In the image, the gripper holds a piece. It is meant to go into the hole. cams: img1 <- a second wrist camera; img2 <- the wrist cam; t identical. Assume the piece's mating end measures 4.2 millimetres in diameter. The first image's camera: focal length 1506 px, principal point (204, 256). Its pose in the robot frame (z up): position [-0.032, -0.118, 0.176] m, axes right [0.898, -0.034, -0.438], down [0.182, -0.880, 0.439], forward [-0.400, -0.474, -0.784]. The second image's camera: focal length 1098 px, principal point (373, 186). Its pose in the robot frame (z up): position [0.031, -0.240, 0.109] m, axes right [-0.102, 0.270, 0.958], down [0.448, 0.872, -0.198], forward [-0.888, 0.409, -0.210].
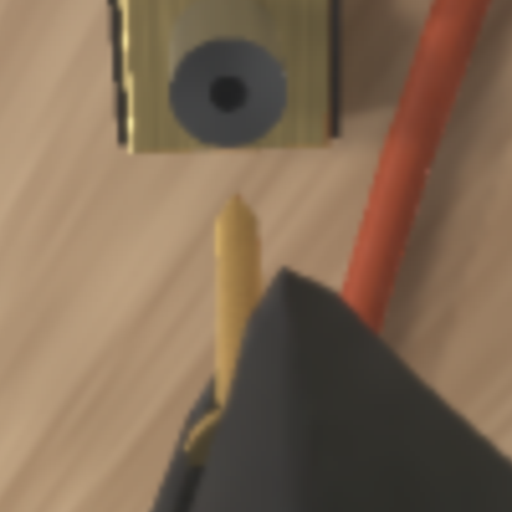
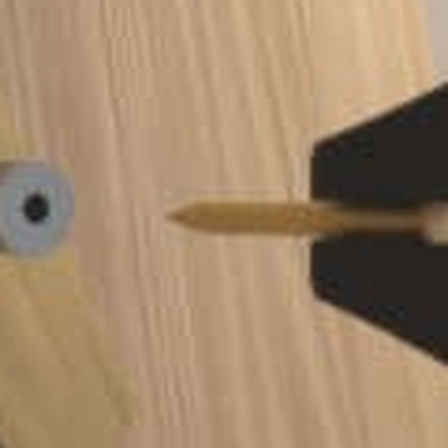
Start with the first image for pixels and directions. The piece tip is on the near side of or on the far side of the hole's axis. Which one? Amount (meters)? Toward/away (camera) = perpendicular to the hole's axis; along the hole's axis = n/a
0.0000 m
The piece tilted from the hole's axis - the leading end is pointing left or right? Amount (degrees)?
right, 0.7 degrees
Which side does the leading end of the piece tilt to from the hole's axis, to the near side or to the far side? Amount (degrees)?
near side, 1.5 degrees
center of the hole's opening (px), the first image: (228, 93)
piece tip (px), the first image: (236, 195)
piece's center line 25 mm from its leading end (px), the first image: (241, 328)
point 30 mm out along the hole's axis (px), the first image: (236, 207)
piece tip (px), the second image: (167, 216)
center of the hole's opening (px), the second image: (36, 208)
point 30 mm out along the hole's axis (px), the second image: (183, 217)
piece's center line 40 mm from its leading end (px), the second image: (425, 220)
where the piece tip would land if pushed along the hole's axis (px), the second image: (35, 208)
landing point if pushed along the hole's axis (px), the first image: (229, 94)
